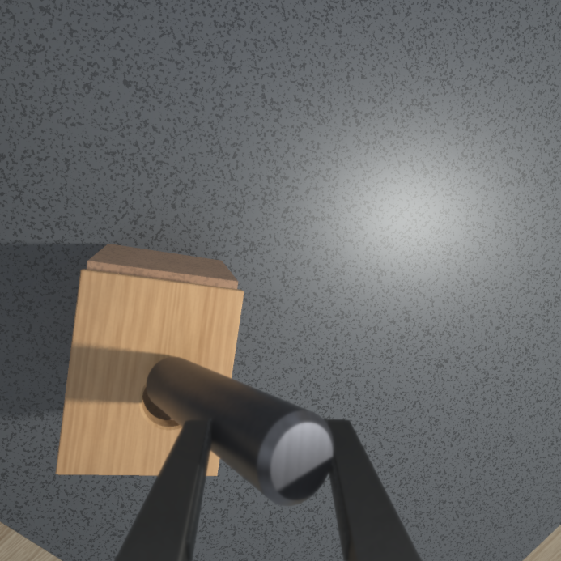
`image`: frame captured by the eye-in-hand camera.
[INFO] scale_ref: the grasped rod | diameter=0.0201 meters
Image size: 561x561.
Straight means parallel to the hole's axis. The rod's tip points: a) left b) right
a
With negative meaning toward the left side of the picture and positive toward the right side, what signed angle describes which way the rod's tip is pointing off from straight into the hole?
-17°
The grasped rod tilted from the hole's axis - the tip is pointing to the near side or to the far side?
Far side
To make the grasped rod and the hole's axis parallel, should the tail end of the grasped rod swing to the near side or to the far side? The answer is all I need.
Far side
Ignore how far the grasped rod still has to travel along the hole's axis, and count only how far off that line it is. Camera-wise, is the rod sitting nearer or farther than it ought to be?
nearer
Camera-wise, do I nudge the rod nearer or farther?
farther
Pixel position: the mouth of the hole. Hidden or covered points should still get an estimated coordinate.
(171, 400)
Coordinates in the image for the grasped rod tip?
(170, 381)
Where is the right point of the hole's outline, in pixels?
(200, 396)
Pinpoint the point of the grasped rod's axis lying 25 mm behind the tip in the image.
(193, 395)
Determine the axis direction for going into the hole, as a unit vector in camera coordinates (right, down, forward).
[-0.25, -0.09, 0.96]
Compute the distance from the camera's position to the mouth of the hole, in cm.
17.8 cm
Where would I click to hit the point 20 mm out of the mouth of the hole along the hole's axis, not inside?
(173, 419)
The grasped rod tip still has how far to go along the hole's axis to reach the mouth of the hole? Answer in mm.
4 mm
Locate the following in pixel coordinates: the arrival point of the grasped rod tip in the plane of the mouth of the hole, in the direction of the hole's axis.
(170, 378)
